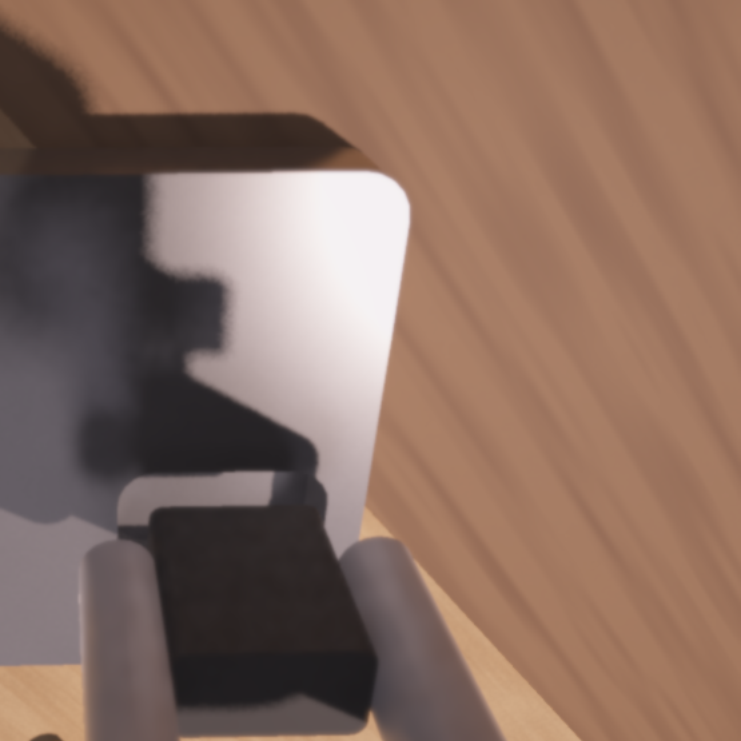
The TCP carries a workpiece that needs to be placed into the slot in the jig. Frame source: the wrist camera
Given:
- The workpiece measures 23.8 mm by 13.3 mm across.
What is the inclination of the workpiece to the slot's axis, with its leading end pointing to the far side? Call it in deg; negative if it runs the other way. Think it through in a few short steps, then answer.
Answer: If it were straight, the workpiece would be seen about 38° from end-on
It's seen about 38° from end-on
Its rear end leans 38 - 38 = 0°
Answer: 0

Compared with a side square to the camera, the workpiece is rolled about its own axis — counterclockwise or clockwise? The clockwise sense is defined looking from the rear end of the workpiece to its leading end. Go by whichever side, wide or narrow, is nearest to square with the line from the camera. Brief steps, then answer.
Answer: Across its leading end, its midline runs from (147, 544) to (315, 542)
Square to the camera, that would run from (149, 562) to (314, 523)
So it's rolled about 16° clockwise
Answer: Clockwise

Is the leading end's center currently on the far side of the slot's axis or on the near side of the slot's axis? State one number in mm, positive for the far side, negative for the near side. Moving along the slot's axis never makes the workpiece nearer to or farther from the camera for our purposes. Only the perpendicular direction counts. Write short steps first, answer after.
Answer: Leading end at (231, 543), slot at (220, 530)
Gap along the axis ≈ 7.5 mm
Pushed straight in, it lands at (223, 512)
Its miss has a component of 17.0 px to the near side
Scale that way ≈ 5.48 px/mm
Offset = 17.0 / 5.48 = 3.1 mm
Answer: -3.1
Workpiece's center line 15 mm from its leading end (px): (250, 614)
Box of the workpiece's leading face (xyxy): [145, 503, 320, 581]
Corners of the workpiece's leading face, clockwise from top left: (148, 505), (320, 503), (310, 579), (145, 581)
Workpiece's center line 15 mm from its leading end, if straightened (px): (250, 614)
